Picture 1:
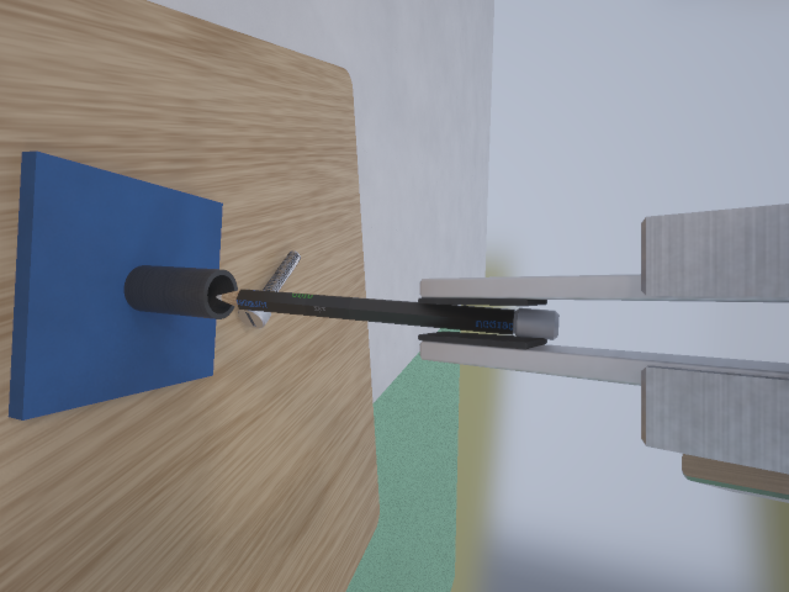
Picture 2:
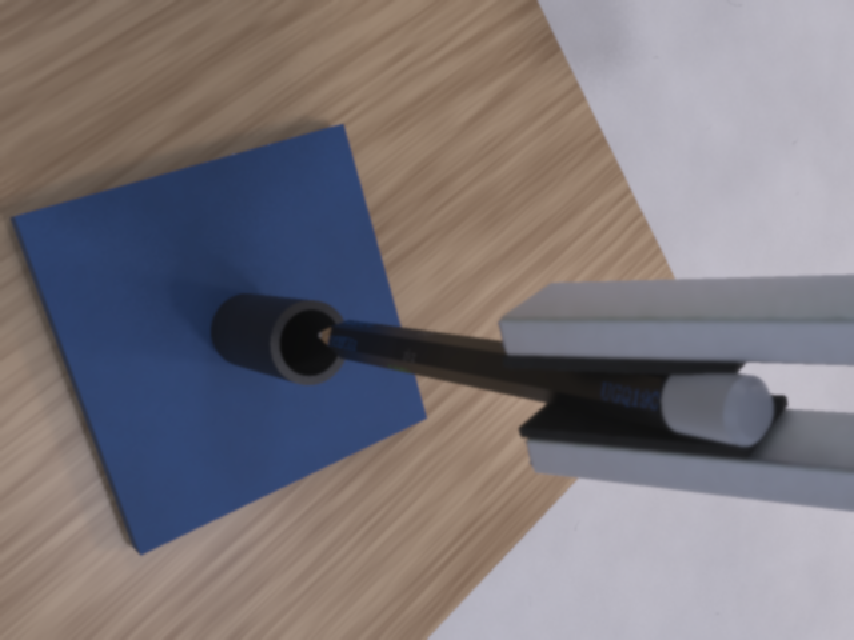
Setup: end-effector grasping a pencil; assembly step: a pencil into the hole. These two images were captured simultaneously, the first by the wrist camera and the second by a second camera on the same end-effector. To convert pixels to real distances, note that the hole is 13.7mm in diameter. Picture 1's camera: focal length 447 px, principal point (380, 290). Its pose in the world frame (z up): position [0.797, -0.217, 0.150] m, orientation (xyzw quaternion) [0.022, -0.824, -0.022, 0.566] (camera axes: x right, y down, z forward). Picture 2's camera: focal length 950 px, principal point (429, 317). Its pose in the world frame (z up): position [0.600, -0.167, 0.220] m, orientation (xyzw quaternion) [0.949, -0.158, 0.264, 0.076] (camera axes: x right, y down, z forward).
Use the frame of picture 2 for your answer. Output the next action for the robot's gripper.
It's lined up and straight, so slide it straight in.
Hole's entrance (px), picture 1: (221, 294)
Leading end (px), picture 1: (216, 296)
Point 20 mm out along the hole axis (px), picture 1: (269, 298)
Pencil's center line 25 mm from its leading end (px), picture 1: (278, 302)
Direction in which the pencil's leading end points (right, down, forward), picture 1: [-0.93, -0.06, 0.36]
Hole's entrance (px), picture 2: (310, 342)
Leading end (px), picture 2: (320, 334)
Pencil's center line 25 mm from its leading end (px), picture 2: (378, 345)
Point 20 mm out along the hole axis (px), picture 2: (355, 351)
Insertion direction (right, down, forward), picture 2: [-0.52, -0.06, 0.85]
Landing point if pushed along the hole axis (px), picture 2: (320, 334)
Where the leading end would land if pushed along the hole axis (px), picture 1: (216, 296)
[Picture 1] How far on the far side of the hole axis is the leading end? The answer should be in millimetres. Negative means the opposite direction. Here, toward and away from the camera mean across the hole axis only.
-2.4
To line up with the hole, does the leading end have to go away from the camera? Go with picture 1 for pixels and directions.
Yes
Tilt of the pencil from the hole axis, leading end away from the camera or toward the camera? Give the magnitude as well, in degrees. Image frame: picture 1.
0 degrees
